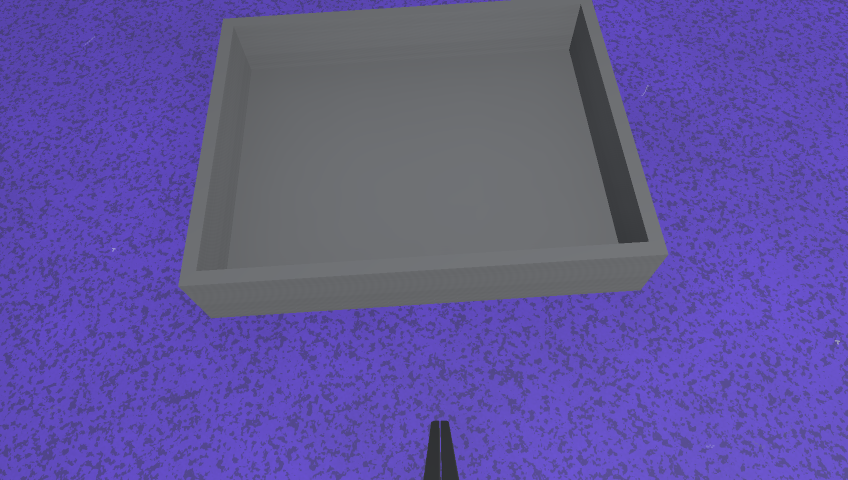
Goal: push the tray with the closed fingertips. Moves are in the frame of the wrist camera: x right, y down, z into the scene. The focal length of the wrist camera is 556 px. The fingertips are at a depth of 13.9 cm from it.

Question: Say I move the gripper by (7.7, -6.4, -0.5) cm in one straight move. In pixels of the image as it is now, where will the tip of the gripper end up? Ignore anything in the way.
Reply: (763, 173)

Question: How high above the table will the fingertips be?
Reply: 3.9 cm

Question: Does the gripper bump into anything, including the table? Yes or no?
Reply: No

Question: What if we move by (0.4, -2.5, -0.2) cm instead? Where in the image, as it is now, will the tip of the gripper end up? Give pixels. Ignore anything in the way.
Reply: (457, 330)

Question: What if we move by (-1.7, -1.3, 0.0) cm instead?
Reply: (373, 378)
